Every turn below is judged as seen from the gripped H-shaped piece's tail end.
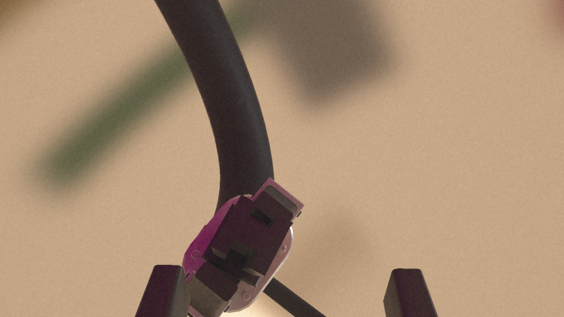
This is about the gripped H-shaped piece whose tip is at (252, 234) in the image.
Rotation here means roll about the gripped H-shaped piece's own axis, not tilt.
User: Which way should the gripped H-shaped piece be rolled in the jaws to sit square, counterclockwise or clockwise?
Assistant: Counterclockwise

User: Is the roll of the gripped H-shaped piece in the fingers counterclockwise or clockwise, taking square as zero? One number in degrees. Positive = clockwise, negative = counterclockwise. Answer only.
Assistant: 9.9
